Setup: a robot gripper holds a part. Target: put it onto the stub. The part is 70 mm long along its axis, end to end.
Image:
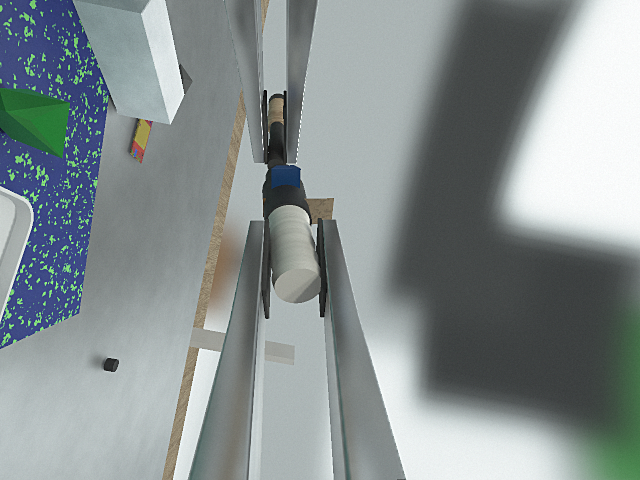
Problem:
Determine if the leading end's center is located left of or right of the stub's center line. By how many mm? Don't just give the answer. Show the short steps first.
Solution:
Leading end at (281, 177), stub at (275, 166)
Gap along the axis ≈ 11.8 mm
Pushed straight on, it lands at (281, 163)
Its miss has a component of 6.2 px right
Scale that way ≈ 2.14 px/mm
Offset = 6.2 / 2.14 = 2.9 mm
Final answer: right, 2.9 mm
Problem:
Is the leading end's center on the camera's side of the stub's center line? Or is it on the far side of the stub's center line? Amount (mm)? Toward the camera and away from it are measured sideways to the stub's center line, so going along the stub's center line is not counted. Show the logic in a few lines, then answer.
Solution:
Leading end at (281, 177), stub at (275, 166)
Gap along the axis ≈ 11.8 mm
Pushed straight on, it lands at (281, 163)
Its miss has a component of 2.8 px towards the camera
Scale that way ≈ 1.86 px/mm
Offset = 2.8 / 1.86 = 1.5 mm
Final answer: camera's side, 1.5 mm
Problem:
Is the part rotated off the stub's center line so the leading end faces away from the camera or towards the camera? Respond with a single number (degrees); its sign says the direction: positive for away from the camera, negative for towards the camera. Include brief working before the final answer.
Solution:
Leading end at (281, 177)
50 mm back along its center line: (292, 246)
If it were straight, that would be at (279, 256)
The difference has a component of 9.3 px towards the camera
At about 2.07 px/mm, that's 9.3 / 2.07 = 4.5 mm
Its tail end leans asin(4.5 / 50) = 5° that way, so its leading end points away from the camera
Final answer: 5
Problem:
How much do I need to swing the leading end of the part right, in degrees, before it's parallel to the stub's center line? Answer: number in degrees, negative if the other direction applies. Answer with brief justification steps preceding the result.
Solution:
Leading end at (281, 177)
50 mm back along its center line: (292, 246)
If it were straight, that would be at (279, 256)
The difference has a component of 12.3 px right
At about 2.87 px/mm, that's 12.3 / 2.87 = 4.3 mm
Its tail end leans asin(4.3 / 50) = 5° that way, so its leading end points left
Final answer: 5
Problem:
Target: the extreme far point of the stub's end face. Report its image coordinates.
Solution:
(275, 173)
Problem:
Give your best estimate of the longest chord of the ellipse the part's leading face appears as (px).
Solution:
32 px
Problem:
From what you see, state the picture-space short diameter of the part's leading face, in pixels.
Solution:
28 px
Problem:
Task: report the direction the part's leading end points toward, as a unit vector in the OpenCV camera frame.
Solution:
[-0.13, -0.62, 0.78]
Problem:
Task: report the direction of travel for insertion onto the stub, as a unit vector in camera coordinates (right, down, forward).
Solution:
[-0.04, -0.68, 0.73]
